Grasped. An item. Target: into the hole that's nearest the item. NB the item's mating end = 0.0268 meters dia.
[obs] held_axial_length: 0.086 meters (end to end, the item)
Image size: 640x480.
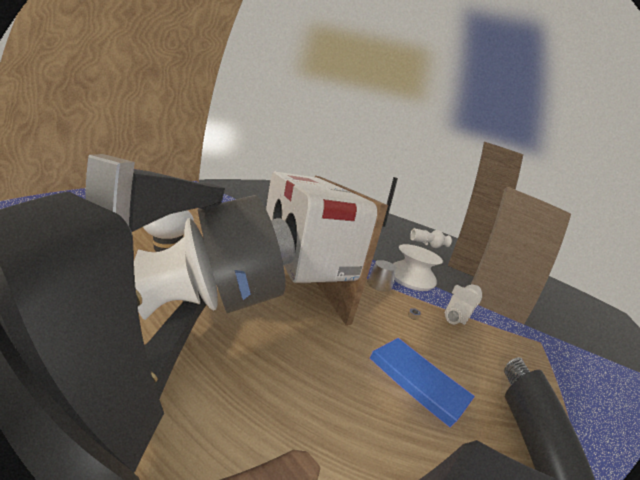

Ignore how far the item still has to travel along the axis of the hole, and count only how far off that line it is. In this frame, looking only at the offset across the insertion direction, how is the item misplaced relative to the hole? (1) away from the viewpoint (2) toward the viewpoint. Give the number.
2
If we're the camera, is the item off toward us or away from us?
toward us
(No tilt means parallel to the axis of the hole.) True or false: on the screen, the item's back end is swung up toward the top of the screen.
False
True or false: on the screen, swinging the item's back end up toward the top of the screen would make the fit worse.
False
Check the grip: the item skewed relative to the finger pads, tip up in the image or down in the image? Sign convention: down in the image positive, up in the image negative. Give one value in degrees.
-21
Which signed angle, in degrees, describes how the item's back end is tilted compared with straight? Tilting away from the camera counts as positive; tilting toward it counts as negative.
-3°
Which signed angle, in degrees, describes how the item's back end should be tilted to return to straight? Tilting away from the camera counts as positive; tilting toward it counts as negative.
+3°
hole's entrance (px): (289,237)
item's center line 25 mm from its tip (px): (244,252)
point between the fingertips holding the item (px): (206,248)
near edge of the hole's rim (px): (296,237)
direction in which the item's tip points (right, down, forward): [0.84, -0.25, 0.48]
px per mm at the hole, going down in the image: 1.6
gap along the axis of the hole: 4.2 mm
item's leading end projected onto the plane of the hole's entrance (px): (292,240)
